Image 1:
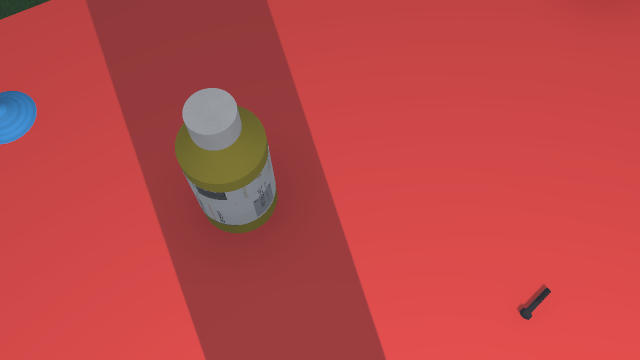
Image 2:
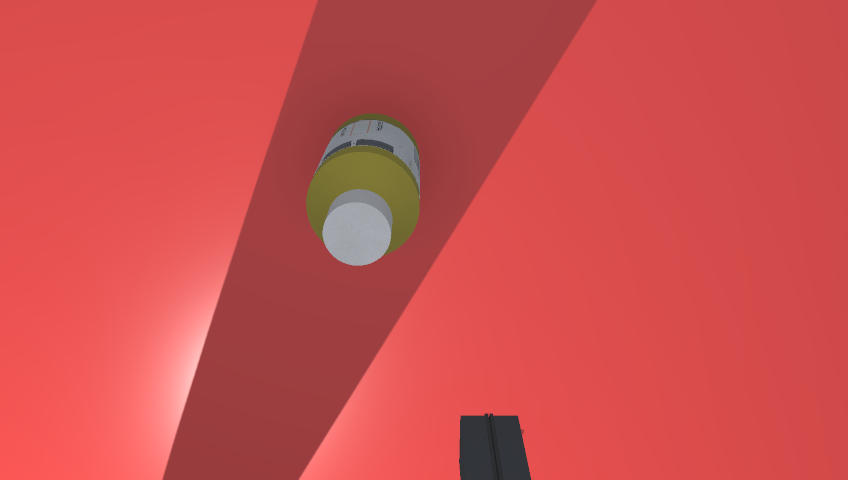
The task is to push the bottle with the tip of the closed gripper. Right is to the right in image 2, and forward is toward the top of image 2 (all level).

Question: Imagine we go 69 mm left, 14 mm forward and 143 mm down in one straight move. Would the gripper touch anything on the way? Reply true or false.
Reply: false
